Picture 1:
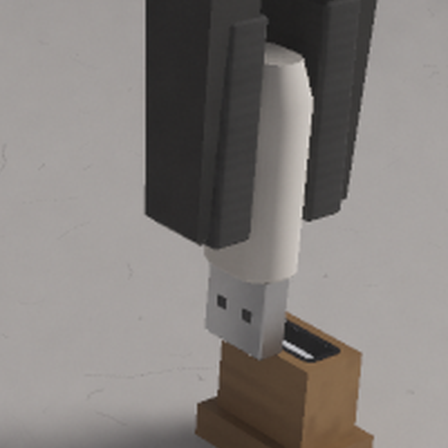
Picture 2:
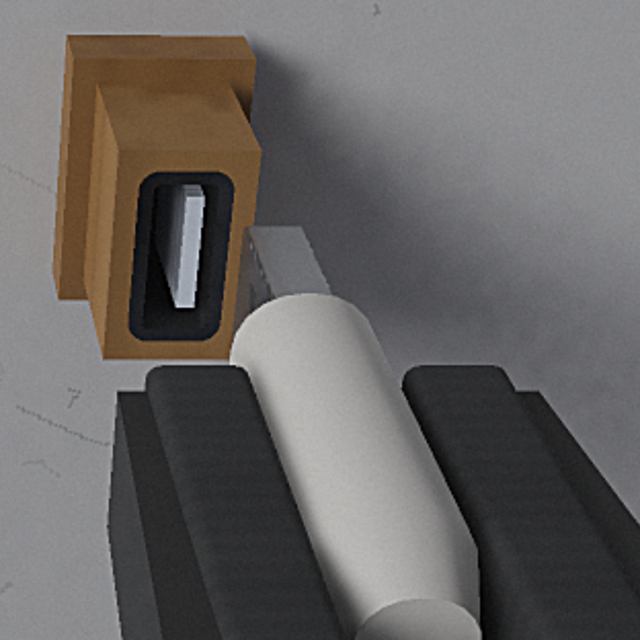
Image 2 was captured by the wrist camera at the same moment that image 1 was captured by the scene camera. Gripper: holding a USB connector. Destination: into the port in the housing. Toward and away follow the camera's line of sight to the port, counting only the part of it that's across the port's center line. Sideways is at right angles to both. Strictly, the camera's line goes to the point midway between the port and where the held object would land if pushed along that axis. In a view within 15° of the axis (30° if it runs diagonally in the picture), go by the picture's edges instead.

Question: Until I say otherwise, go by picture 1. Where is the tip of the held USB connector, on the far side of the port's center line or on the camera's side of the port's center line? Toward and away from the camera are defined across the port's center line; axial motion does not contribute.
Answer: camera's side
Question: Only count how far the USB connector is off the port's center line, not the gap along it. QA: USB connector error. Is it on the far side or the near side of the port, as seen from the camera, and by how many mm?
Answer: Near side, 2.5 mm
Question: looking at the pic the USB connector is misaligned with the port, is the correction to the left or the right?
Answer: to the right
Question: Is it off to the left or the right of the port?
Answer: left
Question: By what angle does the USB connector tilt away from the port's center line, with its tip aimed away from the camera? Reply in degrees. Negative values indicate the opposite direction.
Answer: -0.4
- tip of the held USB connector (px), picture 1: (243, 341)
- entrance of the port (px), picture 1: (292, 338)
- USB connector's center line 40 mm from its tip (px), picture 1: (266, 76)
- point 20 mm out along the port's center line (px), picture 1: (303, 210)
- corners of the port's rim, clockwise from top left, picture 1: (250, 326), (275, 318), (334, 350), (309, 359)
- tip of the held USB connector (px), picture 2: (264, 294)
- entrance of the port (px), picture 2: (180, 258)
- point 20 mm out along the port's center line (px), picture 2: (229, 399)
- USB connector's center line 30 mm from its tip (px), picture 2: (356, 528)
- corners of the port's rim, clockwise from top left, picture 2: (154, 184), (219, 184), (205, 328), (141, 328)
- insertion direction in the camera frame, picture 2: [0.00, -0.44, 0.90]
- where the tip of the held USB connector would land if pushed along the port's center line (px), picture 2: (264, 293)
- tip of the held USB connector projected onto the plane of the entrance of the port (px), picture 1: (242, 342)
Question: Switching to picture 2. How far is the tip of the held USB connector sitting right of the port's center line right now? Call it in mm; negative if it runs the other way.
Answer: 5.0
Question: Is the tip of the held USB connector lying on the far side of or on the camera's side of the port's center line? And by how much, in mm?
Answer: far side, 5.4 mm
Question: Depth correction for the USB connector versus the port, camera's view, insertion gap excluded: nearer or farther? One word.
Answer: nearer
